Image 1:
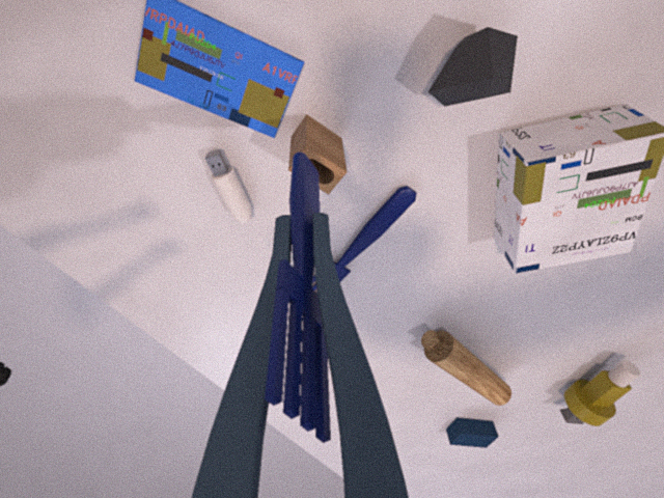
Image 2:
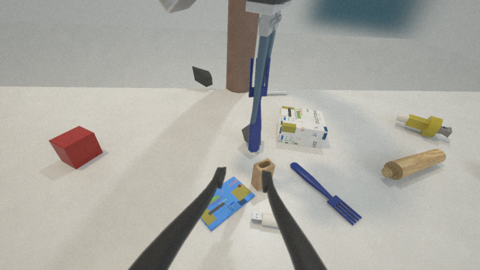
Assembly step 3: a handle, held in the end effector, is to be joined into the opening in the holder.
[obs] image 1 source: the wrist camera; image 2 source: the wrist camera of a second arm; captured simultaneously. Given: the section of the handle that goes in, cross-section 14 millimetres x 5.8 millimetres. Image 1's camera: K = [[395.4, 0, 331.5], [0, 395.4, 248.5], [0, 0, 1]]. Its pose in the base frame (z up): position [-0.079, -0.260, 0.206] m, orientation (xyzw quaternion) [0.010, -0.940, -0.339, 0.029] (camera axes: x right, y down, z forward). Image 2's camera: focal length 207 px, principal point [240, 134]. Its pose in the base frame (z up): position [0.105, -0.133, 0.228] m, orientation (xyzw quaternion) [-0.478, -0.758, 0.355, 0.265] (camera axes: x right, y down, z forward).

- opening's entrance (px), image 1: [317, 171]
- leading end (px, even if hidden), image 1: [306, 162]
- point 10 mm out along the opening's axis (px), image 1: [318, 182]
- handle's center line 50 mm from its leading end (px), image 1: [304, 232]
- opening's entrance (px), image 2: [264, 164]
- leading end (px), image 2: [253, 151]
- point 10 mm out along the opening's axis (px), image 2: [265, 158]
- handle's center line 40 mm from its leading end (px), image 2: [255, 124]
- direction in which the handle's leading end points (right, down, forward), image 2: [-0.02, 0.80, 0.60]
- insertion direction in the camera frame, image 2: [-0.06, 0.79, 0.61]
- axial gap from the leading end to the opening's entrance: 20.5 mm
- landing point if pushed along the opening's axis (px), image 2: [251, 163]
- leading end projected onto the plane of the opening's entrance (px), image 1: [306, 141]

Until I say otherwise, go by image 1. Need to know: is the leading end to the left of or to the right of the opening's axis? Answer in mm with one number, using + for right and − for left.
-5.1

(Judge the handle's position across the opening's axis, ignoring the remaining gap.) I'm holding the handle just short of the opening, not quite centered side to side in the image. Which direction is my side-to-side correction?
Rightward.

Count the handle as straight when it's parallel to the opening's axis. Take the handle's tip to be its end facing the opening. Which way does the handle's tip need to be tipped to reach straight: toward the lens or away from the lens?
Toward the lens, by 3°.

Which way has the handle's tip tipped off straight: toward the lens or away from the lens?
Away from the lens, by 3°.

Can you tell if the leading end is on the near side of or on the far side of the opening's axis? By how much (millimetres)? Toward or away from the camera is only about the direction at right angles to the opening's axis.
near side, 15.4 mm

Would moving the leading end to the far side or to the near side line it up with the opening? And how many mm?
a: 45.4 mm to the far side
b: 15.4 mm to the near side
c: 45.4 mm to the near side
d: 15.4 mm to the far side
d

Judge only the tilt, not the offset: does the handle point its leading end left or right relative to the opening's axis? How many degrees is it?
0°

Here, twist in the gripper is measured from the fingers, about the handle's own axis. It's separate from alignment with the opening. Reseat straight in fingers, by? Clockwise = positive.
+29°

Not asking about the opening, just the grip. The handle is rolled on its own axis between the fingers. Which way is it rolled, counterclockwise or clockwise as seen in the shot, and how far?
Counterclockwise, 29°

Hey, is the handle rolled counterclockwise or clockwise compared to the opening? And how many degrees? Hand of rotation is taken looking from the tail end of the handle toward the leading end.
clockwise, 22°

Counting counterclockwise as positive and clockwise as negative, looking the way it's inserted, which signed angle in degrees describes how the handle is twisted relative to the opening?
-22°

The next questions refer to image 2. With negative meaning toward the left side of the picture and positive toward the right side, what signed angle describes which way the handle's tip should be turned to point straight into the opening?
-3°
